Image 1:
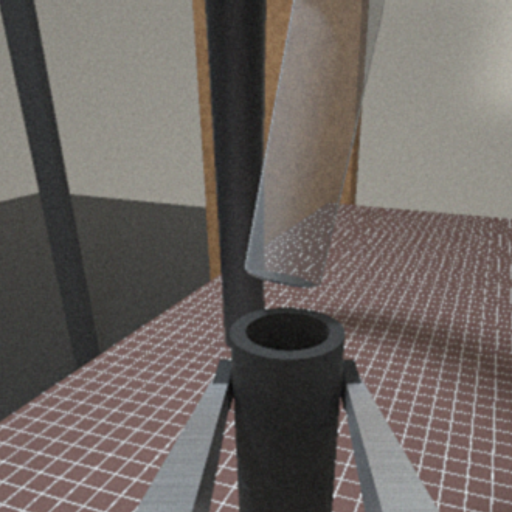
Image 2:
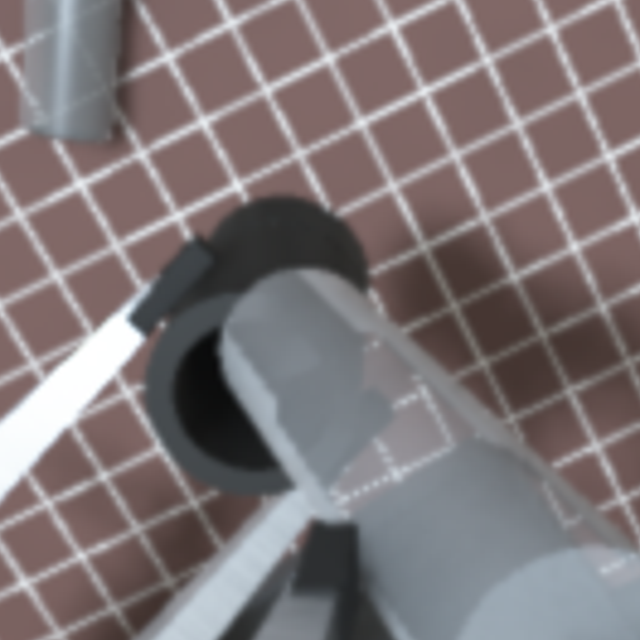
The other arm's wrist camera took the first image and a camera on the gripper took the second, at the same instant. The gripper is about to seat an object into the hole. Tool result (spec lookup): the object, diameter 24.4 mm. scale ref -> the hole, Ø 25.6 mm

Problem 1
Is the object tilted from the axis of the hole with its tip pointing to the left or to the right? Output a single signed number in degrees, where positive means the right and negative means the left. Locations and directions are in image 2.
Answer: -15.3
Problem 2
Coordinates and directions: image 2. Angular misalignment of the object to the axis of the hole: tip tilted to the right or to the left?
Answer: left
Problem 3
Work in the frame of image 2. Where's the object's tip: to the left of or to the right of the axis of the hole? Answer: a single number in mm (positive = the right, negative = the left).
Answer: 5.3
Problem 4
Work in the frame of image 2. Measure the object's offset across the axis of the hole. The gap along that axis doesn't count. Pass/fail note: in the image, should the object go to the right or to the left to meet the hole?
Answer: To the left
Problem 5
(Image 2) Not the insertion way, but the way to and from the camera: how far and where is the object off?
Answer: 13.7 mm too close to the camera
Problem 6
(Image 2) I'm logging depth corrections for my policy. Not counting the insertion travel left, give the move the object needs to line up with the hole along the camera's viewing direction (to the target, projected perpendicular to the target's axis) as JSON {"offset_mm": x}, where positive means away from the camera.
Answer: {"offset_mm": 13.7}
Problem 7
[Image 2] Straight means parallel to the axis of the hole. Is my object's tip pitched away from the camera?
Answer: Yes.
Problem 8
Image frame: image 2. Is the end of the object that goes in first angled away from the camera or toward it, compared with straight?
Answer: away
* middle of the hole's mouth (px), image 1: [287, 330]
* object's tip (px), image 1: [282, 278]
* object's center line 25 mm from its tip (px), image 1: [299, 197]
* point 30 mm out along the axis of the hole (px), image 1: [288, 232]
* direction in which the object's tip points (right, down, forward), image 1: [-0.21, 0.93, 0.30]
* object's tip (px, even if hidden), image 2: [300, 346]
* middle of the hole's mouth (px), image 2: [252, 397]
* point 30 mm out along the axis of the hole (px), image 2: [234, 462]
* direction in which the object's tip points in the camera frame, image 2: [-0.33, -0.37, 0.87]
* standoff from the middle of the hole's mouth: 11.0 mm
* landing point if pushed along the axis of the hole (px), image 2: [304, 326]
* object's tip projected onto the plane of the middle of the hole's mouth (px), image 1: [282, 310]
